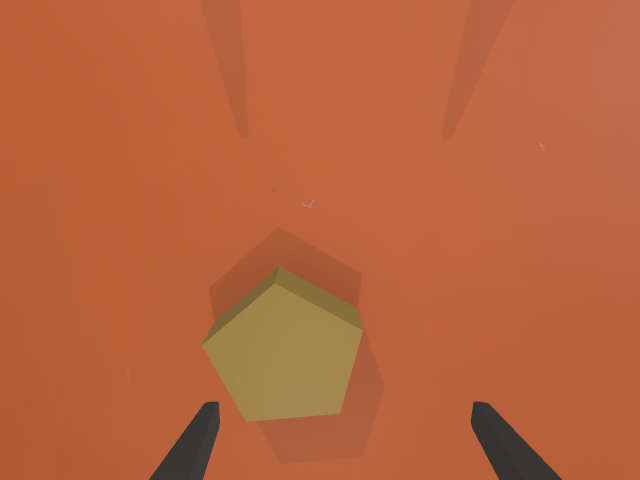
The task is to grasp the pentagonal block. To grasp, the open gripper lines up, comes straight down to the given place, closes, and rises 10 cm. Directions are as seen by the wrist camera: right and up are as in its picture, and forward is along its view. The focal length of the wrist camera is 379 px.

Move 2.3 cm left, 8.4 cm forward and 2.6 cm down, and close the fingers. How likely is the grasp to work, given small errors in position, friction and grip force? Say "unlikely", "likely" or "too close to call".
likely
